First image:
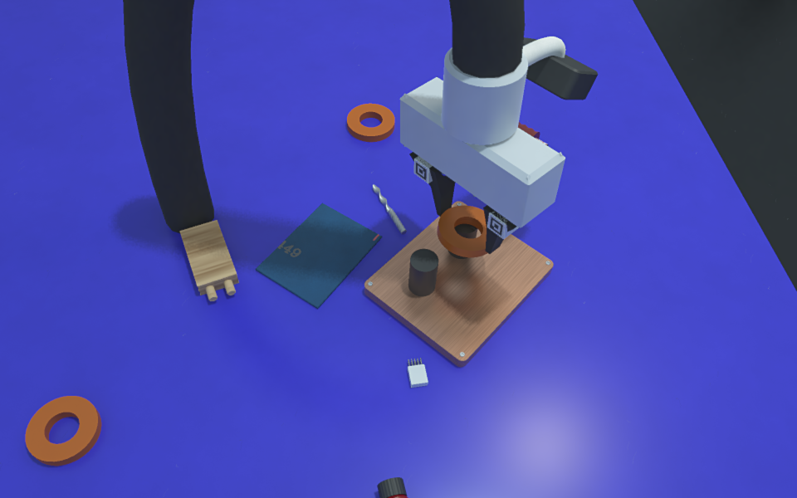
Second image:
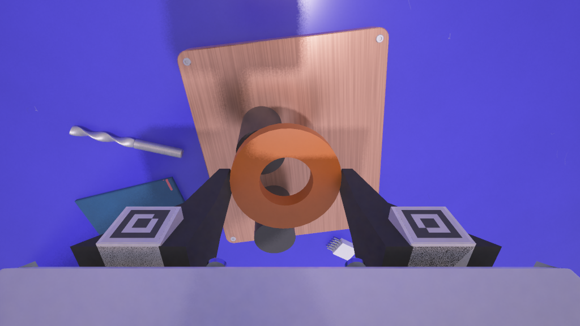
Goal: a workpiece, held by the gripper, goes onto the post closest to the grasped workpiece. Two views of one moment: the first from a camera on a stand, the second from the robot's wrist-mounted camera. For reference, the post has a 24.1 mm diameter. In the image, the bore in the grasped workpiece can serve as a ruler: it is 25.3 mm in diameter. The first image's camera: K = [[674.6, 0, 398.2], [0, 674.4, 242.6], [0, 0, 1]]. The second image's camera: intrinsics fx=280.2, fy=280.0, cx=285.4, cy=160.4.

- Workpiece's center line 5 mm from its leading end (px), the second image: (285, 178)
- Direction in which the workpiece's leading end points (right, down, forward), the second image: [-0.07, -0.39, 0.92]
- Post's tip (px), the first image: (465, 222)
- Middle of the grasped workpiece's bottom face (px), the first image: (466, 234)
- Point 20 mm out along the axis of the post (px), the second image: (260, 174)
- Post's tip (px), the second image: (260, 153)
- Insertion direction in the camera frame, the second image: [-0.06, -0.47, 0.88]
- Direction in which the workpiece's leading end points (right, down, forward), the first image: [-0.10, 0.65, 0.75]
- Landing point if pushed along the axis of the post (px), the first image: (466, 236)
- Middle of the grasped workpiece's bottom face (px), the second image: (285, 173)
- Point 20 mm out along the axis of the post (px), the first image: (467, 207)
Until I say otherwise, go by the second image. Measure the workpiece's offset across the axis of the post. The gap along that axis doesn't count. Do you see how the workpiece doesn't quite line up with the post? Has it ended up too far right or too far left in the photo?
It's ended up too far right.
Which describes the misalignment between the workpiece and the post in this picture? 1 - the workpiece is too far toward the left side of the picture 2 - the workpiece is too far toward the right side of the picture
2
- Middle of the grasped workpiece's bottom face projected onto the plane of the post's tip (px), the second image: (284, 170)
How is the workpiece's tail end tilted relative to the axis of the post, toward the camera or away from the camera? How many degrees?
5.0° toward
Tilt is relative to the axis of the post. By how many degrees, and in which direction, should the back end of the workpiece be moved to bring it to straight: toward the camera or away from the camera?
5.0°, away from the camera
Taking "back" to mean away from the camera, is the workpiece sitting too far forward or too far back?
too far back
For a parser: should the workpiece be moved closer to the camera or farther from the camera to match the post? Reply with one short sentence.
It should be moved closer to the camera.
